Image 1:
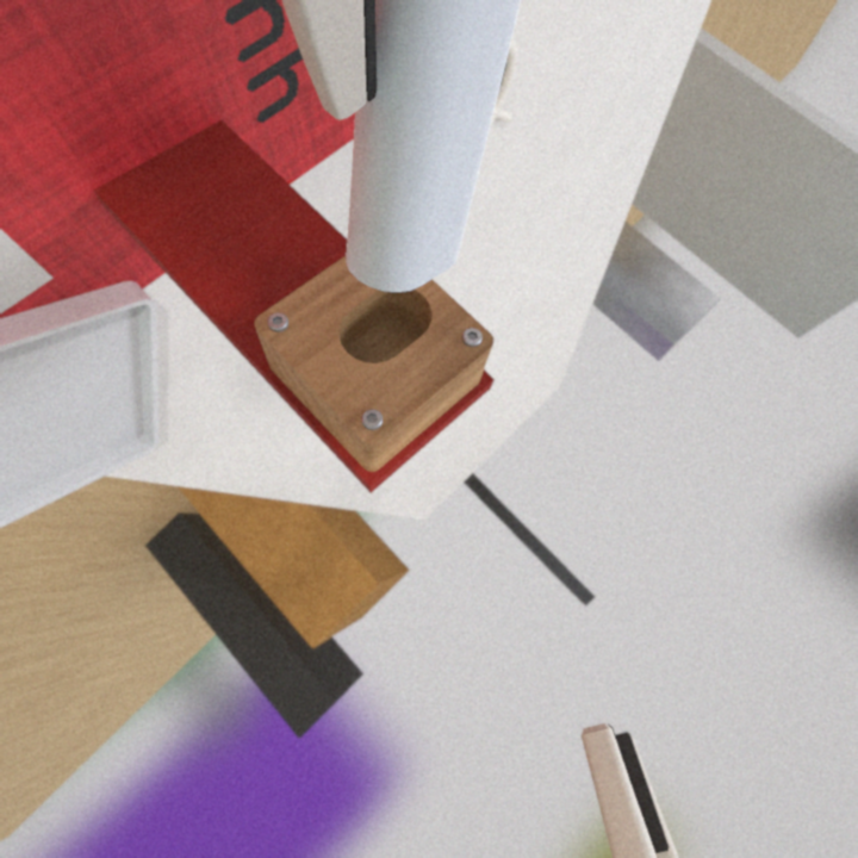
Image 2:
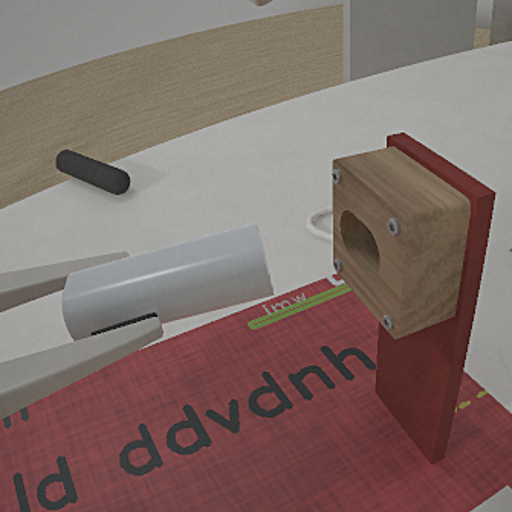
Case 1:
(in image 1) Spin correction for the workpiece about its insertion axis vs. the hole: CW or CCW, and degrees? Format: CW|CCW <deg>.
CW 3.2
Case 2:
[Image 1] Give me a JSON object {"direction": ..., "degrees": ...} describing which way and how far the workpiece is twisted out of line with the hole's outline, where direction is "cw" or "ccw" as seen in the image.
{"direction": "ccw", "degrees": 3.2}
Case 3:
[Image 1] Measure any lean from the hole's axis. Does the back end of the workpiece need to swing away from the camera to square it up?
No
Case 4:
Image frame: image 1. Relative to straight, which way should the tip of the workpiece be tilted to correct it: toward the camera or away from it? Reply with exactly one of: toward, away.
away
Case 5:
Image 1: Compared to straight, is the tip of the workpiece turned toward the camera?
Yes
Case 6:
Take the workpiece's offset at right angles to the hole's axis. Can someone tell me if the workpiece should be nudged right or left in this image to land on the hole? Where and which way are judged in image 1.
It should be nudged left.
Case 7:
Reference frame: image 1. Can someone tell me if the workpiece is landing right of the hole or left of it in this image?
It's landing right of it.
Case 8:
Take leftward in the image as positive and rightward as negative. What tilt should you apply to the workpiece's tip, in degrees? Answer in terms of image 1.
-4.5°
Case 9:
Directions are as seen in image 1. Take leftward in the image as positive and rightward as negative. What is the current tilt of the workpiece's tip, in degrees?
4.5°
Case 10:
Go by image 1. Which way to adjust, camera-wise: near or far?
Far.
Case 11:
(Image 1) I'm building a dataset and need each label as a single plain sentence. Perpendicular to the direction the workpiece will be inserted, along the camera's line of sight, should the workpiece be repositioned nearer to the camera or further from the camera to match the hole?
It should be repositioned further from the camera.
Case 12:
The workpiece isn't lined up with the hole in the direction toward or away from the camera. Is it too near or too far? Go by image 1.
Too near
